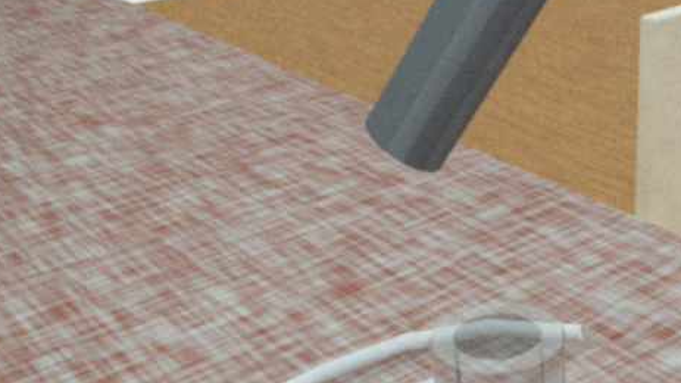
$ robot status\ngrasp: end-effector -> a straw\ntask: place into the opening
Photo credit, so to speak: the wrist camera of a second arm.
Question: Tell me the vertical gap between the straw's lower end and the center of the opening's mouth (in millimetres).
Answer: 27.2 mm

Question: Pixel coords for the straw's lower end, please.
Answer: x=404, y=143

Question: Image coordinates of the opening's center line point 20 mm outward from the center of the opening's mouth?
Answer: x=488, y=200

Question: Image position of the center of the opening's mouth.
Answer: x=497, y=335

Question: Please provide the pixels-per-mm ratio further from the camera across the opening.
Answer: 3.9

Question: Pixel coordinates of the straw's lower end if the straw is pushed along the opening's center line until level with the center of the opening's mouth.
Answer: x=426, y=332

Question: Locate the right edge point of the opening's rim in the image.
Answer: x=541, y=331

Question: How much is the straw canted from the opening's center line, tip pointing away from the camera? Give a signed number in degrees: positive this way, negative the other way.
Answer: +6.7

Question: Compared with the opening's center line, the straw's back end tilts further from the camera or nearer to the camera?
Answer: nearer

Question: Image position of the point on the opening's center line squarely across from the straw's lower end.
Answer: x=484, y=146

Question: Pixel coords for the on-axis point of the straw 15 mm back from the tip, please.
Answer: x=466, y=40

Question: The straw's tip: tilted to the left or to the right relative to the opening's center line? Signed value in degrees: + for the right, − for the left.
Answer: -34.1

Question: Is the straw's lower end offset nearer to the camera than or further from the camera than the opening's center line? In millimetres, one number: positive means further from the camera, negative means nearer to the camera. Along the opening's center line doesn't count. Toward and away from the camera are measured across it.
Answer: +2.4

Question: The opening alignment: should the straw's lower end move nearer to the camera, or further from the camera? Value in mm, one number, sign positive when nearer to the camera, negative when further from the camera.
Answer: +2.4
